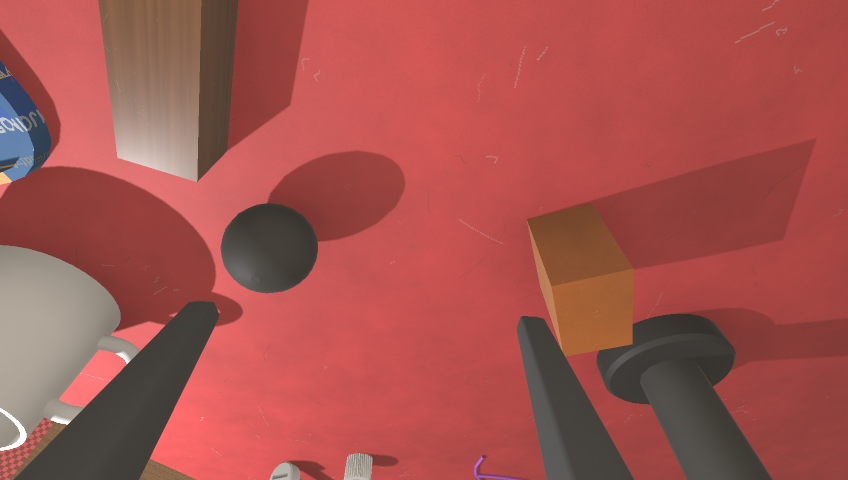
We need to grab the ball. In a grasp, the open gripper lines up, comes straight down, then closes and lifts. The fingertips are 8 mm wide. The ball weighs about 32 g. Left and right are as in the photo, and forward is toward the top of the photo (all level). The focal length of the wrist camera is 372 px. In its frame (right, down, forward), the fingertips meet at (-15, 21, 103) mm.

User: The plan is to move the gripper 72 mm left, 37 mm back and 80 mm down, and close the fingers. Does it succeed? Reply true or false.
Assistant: true

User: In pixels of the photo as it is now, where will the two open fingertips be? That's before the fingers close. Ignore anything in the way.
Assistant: (169, 236) and (336, 245)
